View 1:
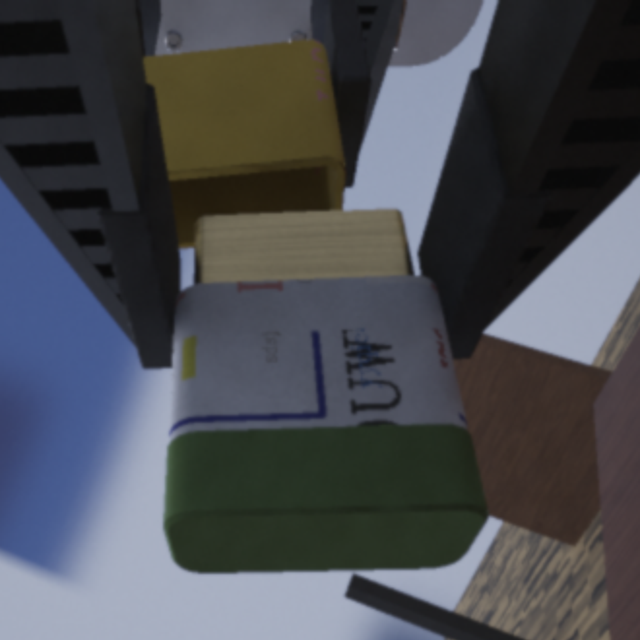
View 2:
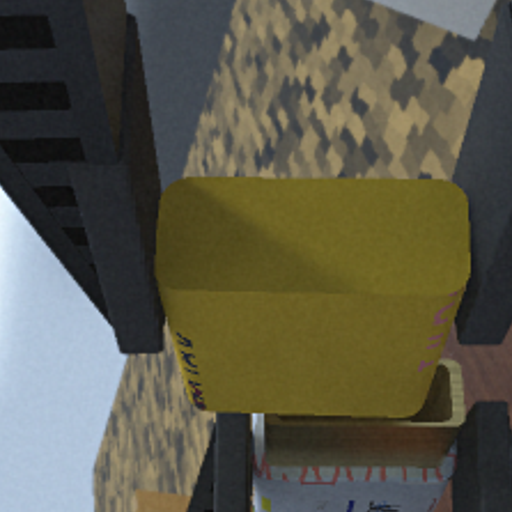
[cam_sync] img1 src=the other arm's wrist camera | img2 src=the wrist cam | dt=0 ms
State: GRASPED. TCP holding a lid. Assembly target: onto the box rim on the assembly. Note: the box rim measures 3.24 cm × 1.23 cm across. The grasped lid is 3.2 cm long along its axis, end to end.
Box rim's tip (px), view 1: x=297, y=244
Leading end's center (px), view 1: x=236, y=208
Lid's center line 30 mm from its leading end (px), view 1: x=231, y=98
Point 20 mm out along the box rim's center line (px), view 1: x=291, y=167
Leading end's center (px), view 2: x=305, y=368
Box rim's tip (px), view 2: x=363, y=392
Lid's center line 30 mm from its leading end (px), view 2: x=310, y=245
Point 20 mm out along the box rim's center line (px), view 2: x=378, y=321
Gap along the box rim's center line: 8.6 mm
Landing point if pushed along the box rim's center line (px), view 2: x=303, y=395
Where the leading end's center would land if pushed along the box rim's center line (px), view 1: x=236, y=243
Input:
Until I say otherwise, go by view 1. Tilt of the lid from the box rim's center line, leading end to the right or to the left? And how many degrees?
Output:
Right, 1°
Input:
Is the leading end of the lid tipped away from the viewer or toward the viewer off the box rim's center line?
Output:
Away
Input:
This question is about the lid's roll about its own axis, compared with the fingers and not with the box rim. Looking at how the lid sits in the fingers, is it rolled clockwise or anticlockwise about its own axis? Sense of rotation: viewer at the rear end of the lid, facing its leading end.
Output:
Clockwise
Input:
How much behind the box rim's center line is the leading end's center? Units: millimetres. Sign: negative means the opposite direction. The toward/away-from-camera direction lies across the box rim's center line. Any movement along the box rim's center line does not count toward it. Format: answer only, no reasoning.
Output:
-1.2
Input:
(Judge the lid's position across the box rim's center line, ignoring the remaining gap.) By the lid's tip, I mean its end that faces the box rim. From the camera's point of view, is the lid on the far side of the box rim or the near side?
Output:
The near side
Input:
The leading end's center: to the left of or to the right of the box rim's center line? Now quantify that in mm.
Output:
Left, 9.7 mm
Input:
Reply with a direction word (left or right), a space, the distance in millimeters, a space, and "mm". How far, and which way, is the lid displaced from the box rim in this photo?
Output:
left 9.7 mm
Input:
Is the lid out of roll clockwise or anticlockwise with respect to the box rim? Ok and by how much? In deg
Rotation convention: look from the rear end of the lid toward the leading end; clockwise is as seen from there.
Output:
Clockwise, 2°
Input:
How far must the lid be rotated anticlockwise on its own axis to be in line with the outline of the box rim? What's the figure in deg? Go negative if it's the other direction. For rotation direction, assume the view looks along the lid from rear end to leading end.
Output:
+2
